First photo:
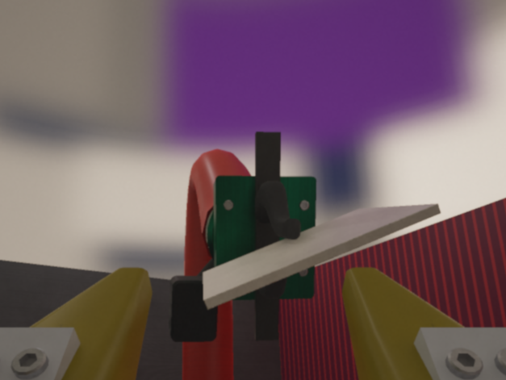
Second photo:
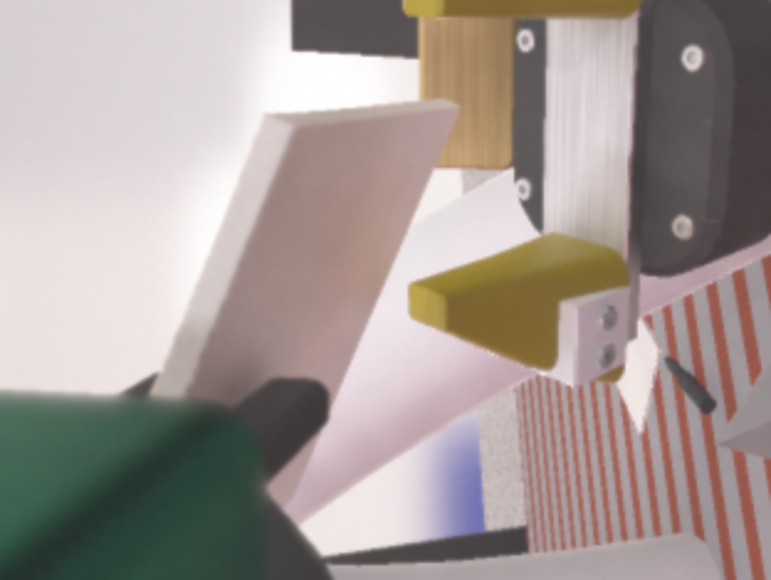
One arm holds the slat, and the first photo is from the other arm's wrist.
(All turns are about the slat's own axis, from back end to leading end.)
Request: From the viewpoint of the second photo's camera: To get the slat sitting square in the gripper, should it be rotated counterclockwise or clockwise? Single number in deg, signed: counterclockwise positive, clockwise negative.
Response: +22
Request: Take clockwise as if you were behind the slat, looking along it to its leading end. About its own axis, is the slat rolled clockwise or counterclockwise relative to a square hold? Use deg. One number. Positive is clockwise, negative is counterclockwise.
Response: +22
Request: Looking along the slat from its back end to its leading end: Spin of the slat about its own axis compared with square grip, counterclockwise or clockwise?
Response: Clockwise
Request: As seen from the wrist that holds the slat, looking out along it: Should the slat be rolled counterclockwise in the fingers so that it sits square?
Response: Yes
